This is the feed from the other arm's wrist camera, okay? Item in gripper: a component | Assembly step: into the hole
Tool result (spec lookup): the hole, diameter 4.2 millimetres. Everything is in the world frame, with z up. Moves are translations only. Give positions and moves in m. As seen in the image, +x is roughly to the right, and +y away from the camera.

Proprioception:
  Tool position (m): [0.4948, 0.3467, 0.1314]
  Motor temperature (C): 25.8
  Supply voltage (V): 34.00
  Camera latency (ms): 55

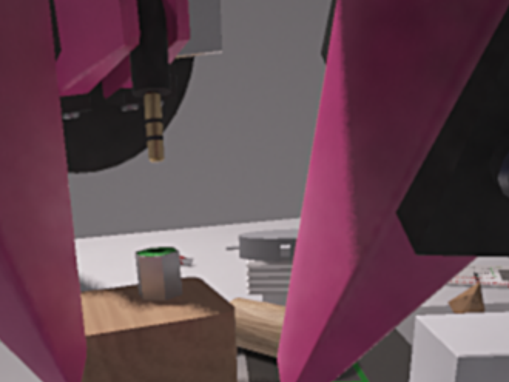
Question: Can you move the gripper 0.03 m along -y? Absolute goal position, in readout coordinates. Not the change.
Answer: [0.4948, 0.3167, 0.1314]
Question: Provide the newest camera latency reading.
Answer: 55 ms
